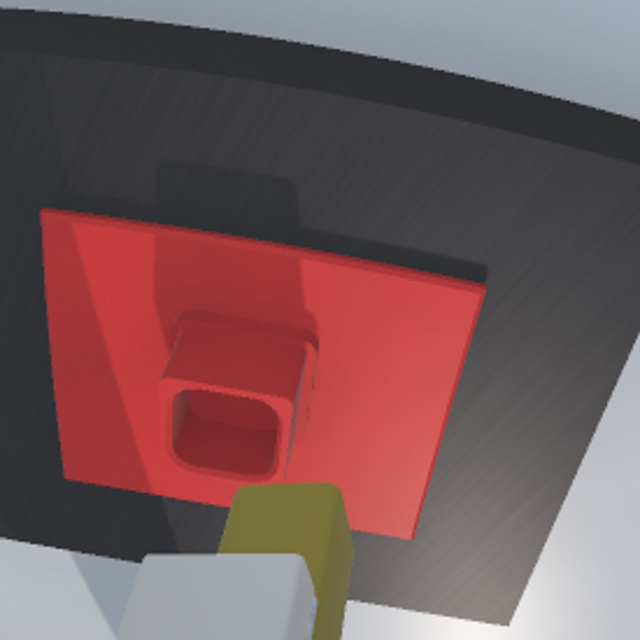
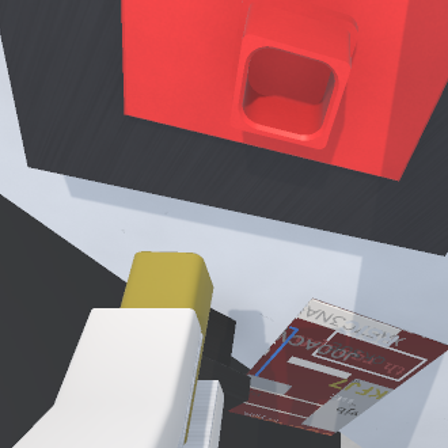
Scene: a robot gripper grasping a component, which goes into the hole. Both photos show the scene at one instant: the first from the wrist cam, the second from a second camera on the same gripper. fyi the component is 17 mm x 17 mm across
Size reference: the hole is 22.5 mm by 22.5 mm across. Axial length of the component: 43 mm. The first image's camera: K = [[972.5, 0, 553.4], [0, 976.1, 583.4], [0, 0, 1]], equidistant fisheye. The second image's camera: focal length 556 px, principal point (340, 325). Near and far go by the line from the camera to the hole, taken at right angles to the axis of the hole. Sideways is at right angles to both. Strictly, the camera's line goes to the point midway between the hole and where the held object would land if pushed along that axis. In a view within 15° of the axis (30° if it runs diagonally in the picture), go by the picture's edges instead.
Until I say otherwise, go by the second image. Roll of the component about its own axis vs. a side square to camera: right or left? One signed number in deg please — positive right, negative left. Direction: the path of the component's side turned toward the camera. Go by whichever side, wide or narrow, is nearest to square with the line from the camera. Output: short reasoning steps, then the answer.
Across its tip, its midline runs from (144, 270) to (207, 271)
Square to the camera, that would run from (143, 263) to (207, 278)
So it's rolled about 21° left
Answer: -21
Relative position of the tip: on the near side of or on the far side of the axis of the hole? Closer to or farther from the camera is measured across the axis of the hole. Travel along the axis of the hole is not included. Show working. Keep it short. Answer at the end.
The second image: tip at (175, 271), hole at (287, 97)
The first image: tip at (295, 522), hole at (222, 437)
Let g be the gap along the axis, d the offset away from the second image's camera, and s the offset to the right in the second image
s ≈ -20.2 mm
In the second image it looks 44.8 mm out along the axis: 0.55 g + 0.83 d + 0.1 s = 44.8
In the first image it looks 9.2 mm out along the axis: 0.72 g - 0.68 d + 0.12 s = 9.2
Solving: g = 42.7 mm, d = 28.1 mm
Answer: Far side
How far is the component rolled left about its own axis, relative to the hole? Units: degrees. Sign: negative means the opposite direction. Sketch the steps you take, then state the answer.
Across its tip, its midline runs from (144, 270) to (207, 271)
Matched to the hole, that would run from (143, 265) to (207, 276)
So it's rolled about 16° left
Answer: +16
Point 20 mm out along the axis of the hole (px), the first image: (200, 509)
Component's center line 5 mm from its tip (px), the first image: (290, 545)
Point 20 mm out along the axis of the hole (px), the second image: (282, 144)
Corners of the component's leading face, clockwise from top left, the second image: (134, 251), (200, 252), (213, 289), (153, 287)
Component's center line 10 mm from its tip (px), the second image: (168, 304)
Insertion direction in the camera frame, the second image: [0.01, -0.82, 0.57]
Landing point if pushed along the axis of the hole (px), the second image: (201, 161)
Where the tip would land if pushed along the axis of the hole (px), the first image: (335, 349)
